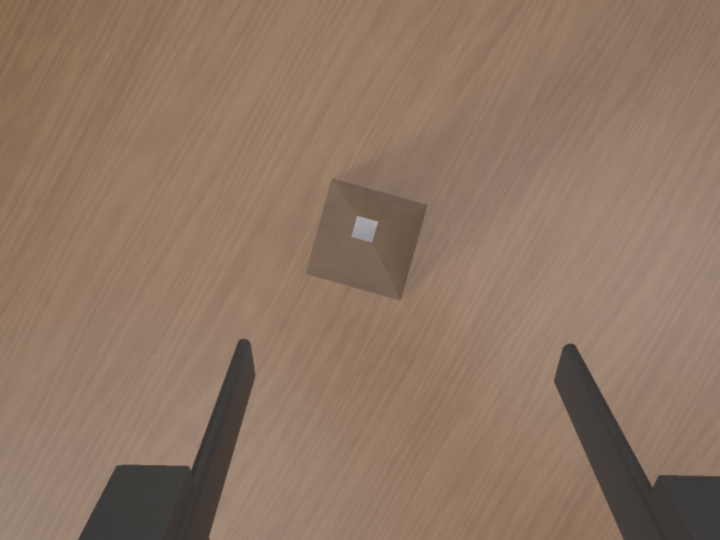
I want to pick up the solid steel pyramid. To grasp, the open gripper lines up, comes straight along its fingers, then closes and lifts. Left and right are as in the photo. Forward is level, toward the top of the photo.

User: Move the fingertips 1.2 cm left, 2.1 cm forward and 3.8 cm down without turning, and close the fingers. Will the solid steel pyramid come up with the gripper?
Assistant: No.
